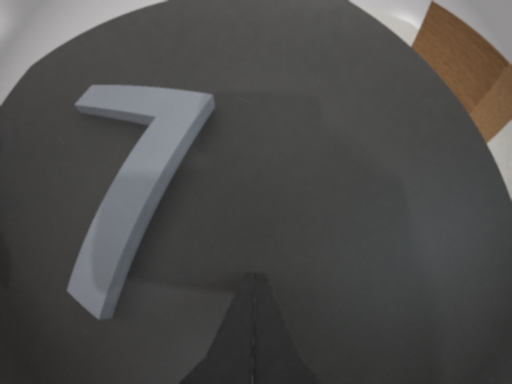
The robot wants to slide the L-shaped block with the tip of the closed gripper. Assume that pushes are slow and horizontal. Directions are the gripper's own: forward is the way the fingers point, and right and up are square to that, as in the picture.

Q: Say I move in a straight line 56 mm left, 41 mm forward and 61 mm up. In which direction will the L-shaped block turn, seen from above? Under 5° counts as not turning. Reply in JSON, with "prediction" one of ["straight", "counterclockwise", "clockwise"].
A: {"prediction": "counterclockwise"}

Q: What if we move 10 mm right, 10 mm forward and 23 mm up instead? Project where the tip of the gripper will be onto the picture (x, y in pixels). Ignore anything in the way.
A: [279, 218]
